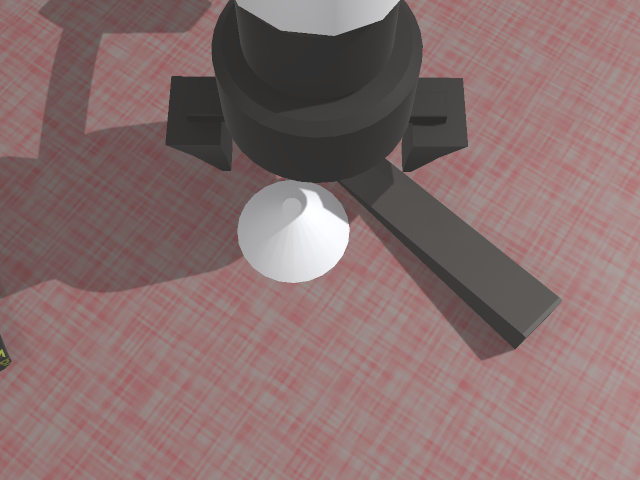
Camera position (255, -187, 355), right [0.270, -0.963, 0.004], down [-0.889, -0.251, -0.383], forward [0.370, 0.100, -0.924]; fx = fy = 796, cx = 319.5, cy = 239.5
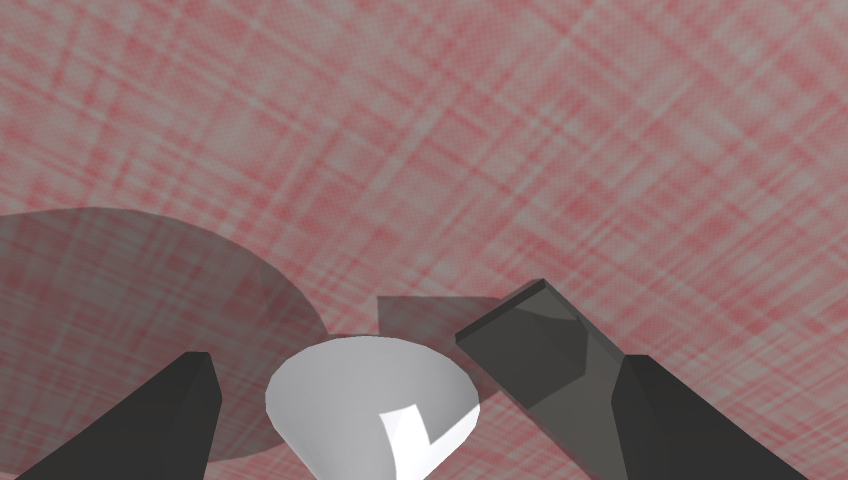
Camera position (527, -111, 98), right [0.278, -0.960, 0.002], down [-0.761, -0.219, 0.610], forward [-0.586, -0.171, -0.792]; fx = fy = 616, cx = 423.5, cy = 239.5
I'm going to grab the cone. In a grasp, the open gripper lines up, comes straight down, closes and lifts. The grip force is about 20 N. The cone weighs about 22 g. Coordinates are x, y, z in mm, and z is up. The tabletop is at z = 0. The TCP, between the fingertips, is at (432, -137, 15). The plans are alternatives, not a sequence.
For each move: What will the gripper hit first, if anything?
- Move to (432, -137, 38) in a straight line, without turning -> Nothing
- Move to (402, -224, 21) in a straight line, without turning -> The cone
